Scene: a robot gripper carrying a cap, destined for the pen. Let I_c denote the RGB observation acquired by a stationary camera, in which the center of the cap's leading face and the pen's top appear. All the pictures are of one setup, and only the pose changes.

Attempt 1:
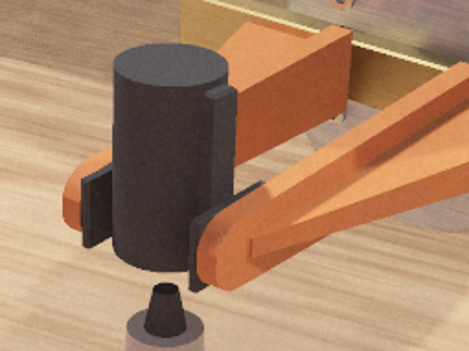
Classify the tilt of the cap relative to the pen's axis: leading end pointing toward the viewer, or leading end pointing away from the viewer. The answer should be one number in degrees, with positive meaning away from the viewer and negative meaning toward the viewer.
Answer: 0
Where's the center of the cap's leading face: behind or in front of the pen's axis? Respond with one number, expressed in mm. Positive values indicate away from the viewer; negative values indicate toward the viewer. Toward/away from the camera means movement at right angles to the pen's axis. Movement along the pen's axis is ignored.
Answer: 0.0
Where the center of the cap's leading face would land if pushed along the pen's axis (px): (166, 288)

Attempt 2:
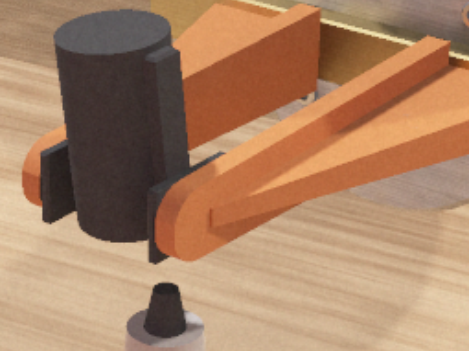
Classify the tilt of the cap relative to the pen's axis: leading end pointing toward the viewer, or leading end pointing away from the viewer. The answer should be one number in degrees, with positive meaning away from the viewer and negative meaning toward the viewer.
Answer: 1
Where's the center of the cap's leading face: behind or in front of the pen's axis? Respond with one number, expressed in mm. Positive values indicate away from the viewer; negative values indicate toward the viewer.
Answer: 0.2
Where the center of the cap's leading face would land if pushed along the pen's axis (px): (131, 287)

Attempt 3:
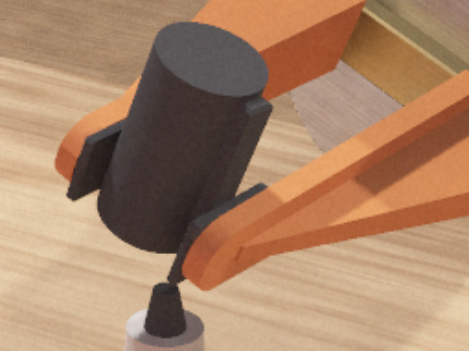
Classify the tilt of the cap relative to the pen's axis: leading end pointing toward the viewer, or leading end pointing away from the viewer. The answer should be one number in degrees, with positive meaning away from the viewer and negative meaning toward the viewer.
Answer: 12
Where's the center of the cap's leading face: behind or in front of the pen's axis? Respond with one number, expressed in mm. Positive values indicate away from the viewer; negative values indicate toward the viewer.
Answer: -1.5
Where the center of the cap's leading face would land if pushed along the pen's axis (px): (148, 293)

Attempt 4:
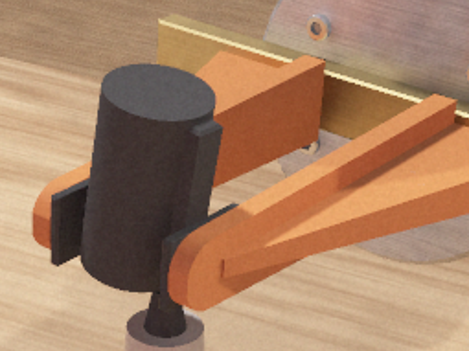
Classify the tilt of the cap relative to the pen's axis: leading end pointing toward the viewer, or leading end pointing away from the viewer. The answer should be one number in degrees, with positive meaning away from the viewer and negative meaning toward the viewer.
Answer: 5
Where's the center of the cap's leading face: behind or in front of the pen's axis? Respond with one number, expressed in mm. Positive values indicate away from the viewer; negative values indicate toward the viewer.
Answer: 0.9
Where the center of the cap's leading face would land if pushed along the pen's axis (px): (133, 285)

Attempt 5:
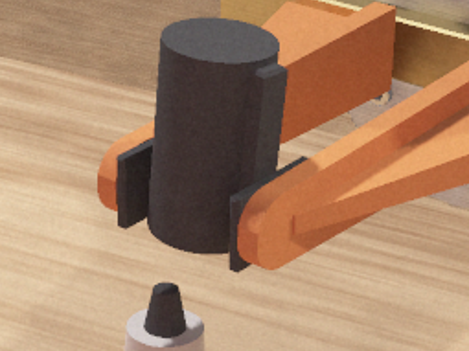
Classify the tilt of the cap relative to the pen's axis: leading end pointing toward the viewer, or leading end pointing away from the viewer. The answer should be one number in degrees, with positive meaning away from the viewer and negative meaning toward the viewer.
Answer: 1
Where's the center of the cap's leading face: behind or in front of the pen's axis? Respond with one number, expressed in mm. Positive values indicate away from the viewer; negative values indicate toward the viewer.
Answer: -4.1
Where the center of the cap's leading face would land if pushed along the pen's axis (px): (200, 303)
